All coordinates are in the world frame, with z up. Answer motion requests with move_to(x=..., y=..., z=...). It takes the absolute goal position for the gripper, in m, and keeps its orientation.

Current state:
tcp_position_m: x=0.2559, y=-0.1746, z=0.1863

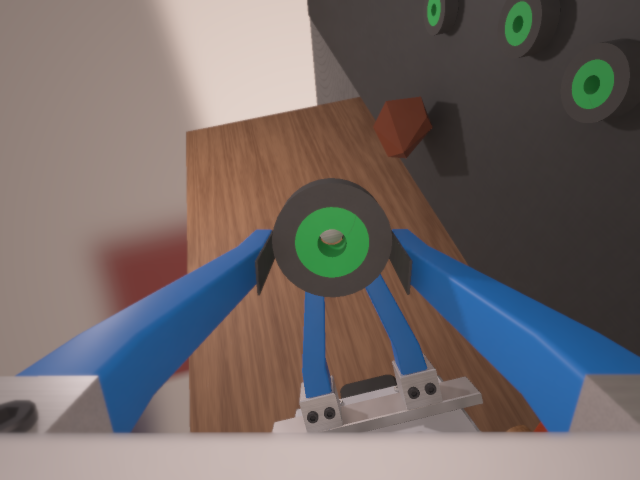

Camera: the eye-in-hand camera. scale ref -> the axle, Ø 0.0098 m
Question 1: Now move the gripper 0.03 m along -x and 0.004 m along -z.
move_to(x=0.2259, y=-0.1746, z=0.1823)
